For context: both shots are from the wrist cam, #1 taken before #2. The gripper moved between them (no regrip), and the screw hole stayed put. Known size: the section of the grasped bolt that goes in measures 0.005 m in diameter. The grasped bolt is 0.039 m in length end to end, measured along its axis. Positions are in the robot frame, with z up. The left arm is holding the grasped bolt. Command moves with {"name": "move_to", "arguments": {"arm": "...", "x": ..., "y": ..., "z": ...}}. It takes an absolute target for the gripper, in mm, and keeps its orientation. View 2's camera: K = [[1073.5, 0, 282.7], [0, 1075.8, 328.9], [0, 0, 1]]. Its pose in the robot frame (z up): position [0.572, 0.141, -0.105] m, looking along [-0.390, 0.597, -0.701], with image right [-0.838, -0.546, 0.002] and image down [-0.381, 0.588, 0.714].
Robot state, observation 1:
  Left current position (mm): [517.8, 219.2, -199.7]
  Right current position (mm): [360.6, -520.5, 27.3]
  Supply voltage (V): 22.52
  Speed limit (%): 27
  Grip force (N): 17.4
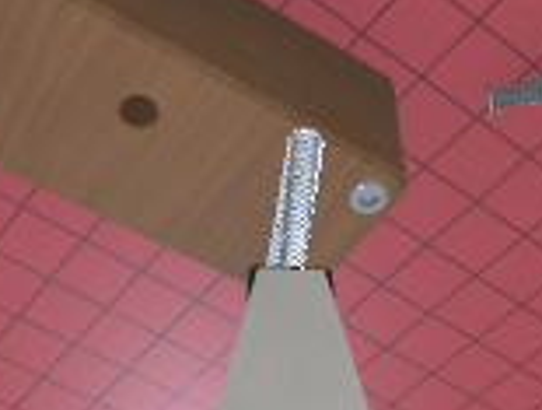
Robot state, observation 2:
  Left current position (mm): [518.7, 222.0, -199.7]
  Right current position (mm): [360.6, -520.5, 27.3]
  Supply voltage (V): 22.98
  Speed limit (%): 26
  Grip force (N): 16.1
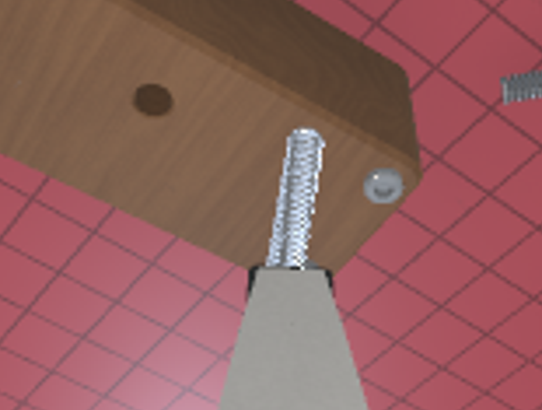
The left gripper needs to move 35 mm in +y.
{"name": "move_to", "arguments": {"arm": "left", "x": 518.7, "y": 257.0, "z": -199.7}}
